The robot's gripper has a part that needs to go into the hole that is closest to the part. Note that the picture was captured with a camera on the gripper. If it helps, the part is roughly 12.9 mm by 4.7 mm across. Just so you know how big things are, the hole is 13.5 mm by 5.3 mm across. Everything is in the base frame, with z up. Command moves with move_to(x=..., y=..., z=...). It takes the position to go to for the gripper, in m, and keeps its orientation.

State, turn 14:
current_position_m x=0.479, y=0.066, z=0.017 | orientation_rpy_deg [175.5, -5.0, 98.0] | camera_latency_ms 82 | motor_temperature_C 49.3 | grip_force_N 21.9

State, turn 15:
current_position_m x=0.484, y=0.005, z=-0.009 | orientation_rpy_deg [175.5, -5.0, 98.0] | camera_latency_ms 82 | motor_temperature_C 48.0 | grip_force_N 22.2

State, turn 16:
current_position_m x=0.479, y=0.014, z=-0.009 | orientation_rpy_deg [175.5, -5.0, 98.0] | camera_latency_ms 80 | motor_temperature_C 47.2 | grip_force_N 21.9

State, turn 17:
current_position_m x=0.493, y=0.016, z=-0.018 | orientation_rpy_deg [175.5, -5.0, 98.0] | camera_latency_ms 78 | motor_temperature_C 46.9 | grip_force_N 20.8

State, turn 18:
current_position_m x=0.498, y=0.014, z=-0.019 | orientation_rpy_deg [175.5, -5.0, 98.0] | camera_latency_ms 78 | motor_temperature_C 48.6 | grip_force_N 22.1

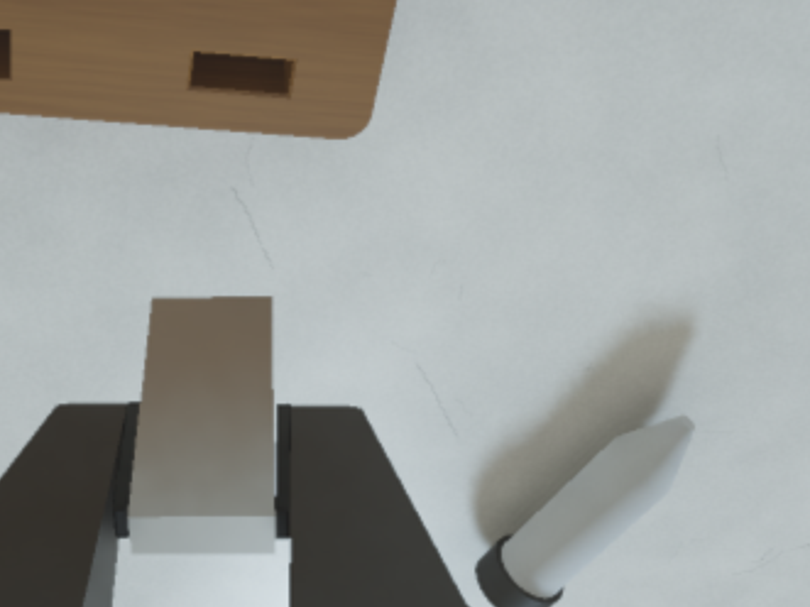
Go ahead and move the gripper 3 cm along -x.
move_to(x=0.468, y=0.014, z=-0.019)

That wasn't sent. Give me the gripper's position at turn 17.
x=0.493, y=0.016, z=-0.018
